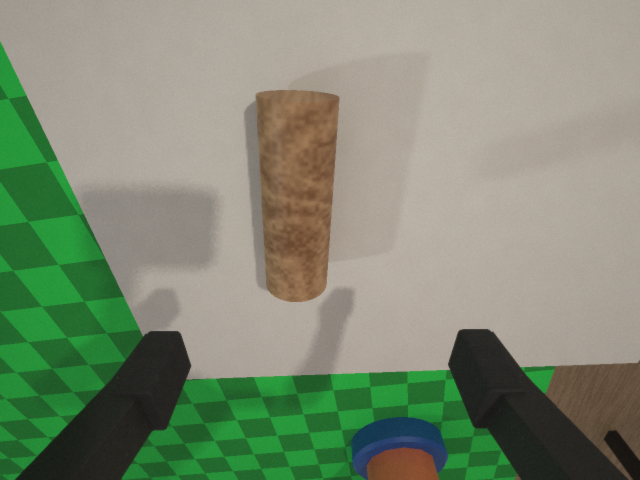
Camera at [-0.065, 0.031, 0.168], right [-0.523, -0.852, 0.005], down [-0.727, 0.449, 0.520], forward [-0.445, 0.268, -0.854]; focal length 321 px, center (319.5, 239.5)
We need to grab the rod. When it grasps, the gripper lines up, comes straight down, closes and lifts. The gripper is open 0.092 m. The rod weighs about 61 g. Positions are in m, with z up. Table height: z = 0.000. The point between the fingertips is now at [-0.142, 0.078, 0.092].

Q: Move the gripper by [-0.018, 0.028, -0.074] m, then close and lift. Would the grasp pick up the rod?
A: Yes

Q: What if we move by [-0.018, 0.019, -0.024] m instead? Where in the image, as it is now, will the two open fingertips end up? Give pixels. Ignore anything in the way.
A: [202, 342] and [406, 341]

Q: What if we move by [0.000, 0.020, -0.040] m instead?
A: [185, 295] and [381, 294]

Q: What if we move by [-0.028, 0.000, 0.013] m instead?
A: [230, 426] and [492, 424]

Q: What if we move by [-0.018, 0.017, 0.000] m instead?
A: [186, 392] and [424, 391]
